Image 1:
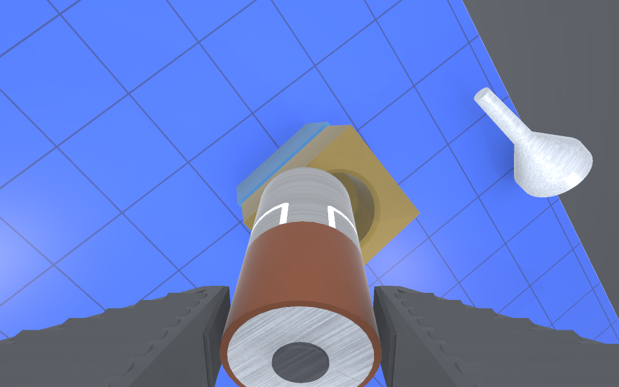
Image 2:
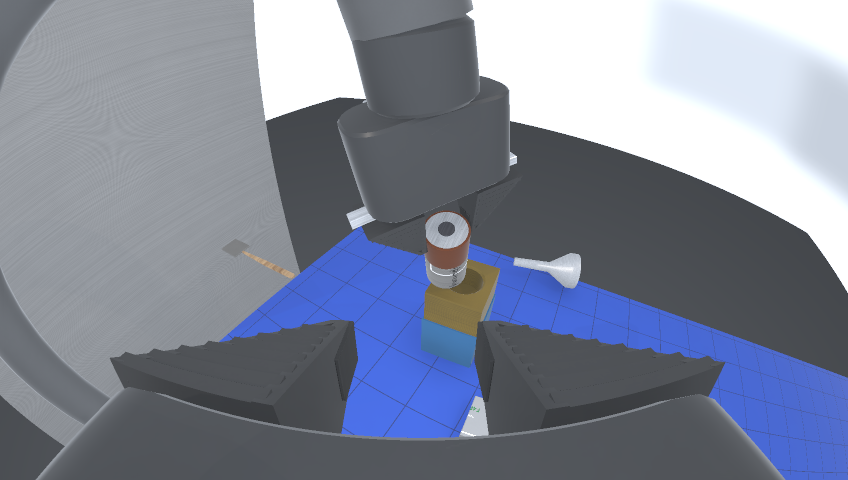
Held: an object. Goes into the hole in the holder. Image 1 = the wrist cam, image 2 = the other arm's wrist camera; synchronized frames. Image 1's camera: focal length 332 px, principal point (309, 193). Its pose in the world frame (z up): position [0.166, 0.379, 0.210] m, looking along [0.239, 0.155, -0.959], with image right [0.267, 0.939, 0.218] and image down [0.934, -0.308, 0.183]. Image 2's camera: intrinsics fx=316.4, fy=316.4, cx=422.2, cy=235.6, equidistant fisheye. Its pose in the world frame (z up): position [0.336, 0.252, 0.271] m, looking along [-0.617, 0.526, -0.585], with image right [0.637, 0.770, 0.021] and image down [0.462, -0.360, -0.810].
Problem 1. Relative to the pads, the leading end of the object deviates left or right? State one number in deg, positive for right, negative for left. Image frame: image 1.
0

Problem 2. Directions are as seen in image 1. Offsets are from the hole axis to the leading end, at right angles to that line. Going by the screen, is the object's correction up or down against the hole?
The correction is down on the screen.

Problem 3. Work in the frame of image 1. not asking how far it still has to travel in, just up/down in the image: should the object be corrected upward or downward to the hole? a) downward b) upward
a

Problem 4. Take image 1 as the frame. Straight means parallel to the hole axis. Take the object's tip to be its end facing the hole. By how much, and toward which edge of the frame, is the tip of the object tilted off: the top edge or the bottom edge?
17° toward the top edge

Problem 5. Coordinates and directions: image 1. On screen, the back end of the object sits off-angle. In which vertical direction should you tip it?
Up

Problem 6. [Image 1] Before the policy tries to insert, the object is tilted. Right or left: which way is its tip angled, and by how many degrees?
Right, 12 degrees

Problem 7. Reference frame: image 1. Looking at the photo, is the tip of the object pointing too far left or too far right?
It's pointing too far right.
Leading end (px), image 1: (305, 208)
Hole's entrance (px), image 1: (337, 214)
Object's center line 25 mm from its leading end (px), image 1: (304, 250)
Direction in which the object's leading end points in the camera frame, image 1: [0.01, -0.47, 0.88]
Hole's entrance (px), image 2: (464, 278)
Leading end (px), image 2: (446, 270)
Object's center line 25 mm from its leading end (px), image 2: (446, 256)
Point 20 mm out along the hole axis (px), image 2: (466, 261)
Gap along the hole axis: 10.1 mm
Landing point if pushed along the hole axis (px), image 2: (445, 279)
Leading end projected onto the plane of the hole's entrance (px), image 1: (300, 202)

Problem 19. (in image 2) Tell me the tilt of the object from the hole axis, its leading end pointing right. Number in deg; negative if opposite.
1

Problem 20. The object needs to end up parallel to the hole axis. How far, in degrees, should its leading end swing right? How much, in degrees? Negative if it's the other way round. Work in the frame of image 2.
-1

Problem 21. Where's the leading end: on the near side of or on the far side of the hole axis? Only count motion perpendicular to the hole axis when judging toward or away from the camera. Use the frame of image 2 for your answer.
Near side

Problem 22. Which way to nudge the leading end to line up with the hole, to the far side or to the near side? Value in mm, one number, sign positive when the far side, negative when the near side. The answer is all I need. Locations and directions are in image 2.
3.7
